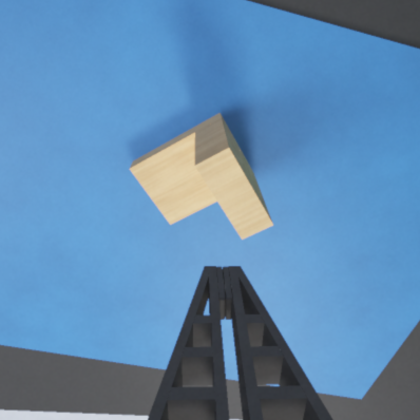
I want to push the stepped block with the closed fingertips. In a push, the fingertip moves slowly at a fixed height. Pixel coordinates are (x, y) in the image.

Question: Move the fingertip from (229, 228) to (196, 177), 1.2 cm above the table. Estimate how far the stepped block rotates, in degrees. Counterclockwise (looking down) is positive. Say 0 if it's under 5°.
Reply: -28
